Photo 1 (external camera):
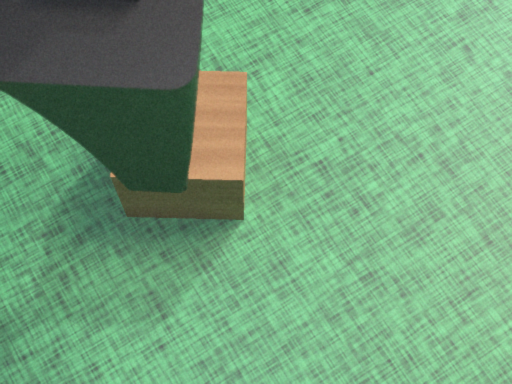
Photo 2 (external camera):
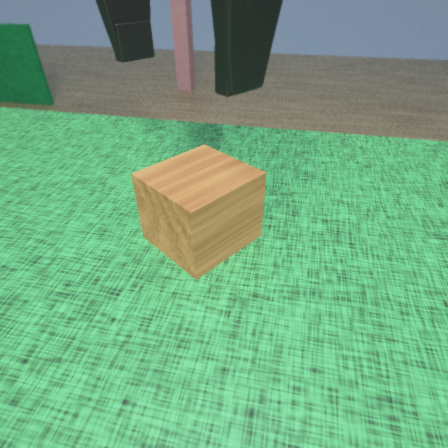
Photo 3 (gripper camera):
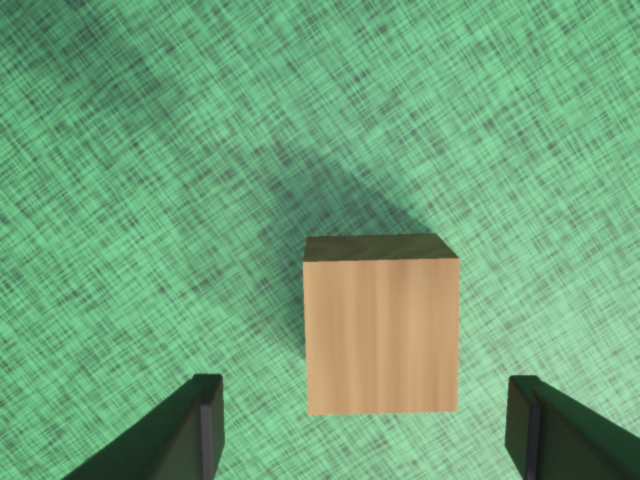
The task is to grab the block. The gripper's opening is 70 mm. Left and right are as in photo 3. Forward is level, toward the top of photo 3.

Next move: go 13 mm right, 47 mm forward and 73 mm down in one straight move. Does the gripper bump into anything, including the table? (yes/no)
no
